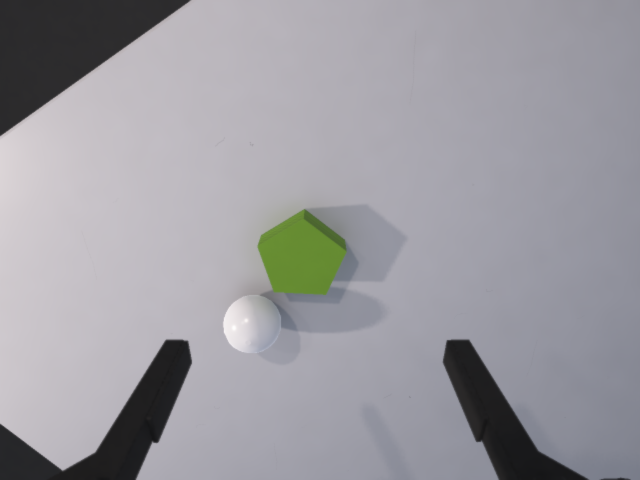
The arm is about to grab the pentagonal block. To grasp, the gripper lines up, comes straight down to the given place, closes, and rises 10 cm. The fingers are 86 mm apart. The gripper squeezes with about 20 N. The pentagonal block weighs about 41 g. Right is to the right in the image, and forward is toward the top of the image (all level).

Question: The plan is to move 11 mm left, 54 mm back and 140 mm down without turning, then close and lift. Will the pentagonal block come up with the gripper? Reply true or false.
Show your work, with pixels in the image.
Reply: Open fingertips: (245, 275) and (361, 275)
Their height above the table: 6 mm
Way in: clear.
The fingers overlap it by 13 mm from their tips.
Width at the pads: 44 mm
Once gripped, the pads press on it about 20° from head-on.
Weight: about 41 g
Center of mass: (302, 255), 18 mm horizontally from the middle of where it's gripped
The pads can hold that.
Answer: true
